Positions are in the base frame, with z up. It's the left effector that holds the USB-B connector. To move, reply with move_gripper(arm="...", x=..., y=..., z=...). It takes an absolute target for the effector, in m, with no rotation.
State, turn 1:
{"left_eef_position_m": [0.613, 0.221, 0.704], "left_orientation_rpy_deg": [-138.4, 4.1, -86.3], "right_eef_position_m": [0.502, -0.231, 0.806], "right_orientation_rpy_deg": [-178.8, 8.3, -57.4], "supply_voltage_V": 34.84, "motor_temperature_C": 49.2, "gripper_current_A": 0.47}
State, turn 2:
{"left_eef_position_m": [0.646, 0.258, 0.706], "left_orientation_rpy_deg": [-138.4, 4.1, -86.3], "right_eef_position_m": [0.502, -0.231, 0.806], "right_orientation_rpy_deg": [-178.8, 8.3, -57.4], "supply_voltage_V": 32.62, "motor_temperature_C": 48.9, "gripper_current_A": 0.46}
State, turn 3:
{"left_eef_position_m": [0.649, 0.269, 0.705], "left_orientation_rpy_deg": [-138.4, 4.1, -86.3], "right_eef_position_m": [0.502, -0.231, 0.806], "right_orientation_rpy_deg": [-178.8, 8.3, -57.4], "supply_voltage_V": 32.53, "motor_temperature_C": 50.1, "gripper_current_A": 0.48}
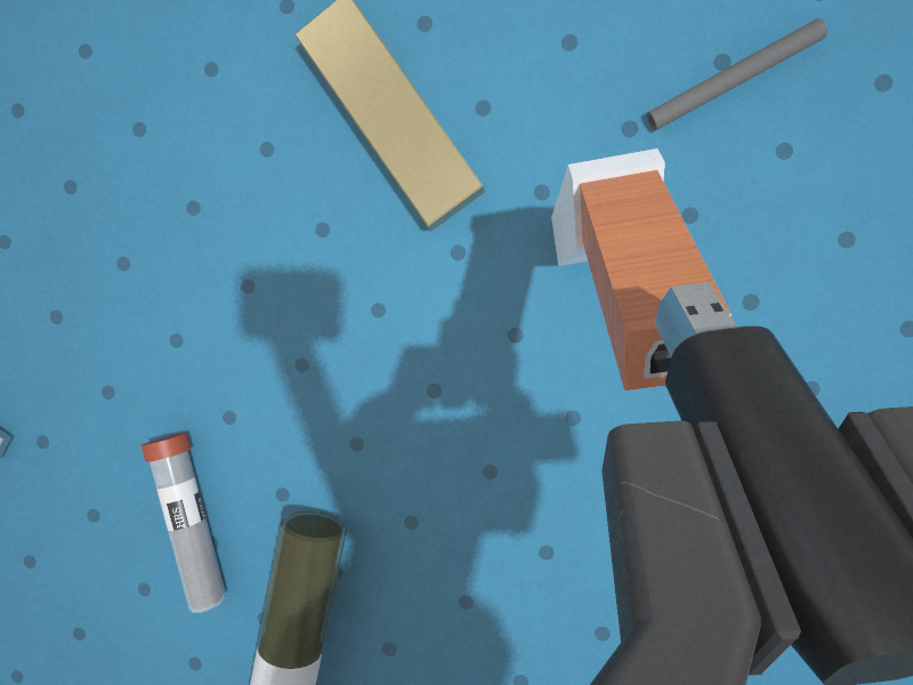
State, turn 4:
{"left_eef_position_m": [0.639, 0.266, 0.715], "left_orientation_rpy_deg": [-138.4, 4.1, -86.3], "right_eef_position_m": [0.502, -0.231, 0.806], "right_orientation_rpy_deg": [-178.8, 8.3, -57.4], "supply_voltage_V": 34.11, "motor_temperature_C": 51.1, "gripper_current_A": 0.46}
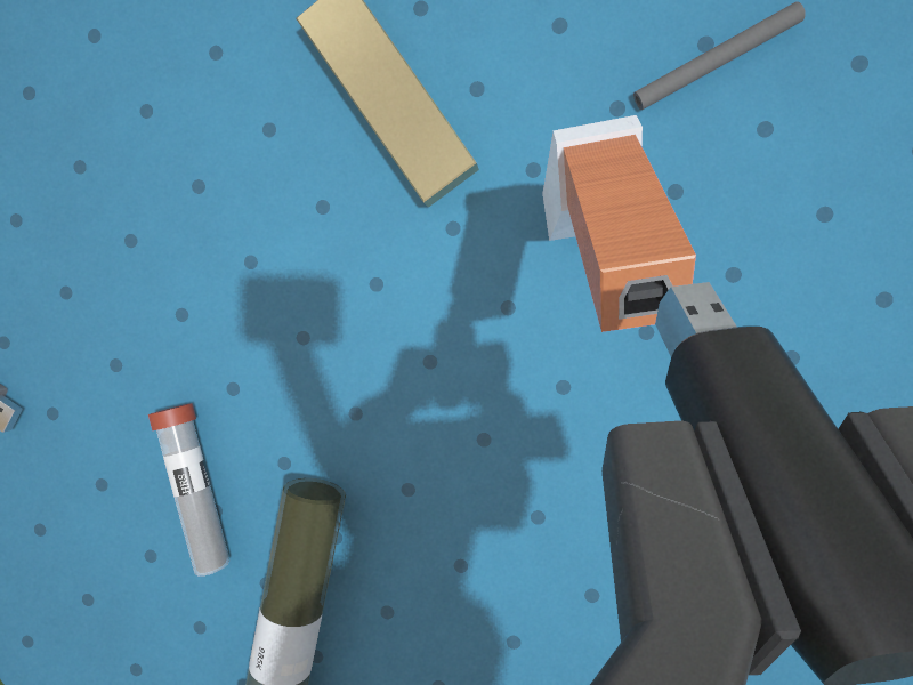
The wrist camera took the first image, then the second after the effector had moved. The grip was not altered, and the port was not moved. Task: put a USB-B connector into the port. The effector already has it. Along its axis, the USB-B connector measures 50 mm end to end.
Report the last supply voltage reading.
34.11 V
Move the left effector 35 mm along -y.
move_gripper(arm="left", x=0.639, y=0.231, z=0.715)
